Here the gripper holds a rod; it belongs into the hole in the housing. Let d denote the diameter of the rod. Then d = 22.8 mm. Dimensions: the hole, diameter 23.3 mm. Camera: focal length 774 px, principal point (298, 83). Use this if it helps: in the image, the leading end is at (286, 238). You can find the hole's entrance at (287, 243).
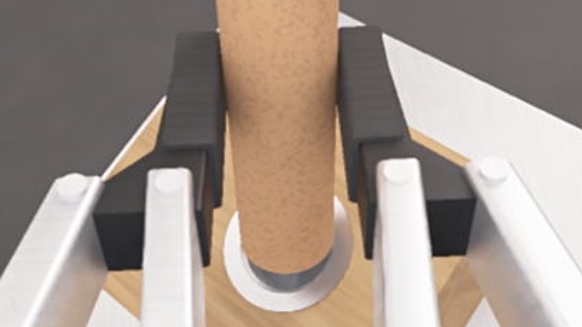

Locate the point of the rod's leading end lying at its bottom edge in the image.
(286, 272)
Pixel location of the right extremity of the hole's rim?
(330, 239)
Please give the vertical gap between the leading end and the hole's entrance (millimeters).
9
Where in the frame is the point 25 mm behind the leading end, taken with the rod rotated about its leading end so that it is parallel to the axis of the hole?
(253, 206)
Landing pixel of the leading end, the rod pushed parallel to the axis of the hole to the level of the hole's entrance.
(297, 248)
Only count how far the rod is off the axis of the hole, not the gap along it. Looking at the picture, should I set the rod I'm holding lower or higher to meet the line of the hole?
higher
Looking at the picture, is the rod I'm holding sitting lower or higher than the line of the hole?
lower
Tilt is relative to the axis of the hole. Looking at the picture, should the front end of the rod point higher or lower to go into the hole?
higher
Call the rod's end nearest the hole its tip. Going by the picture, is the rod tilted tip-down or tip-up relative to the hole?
tip-down
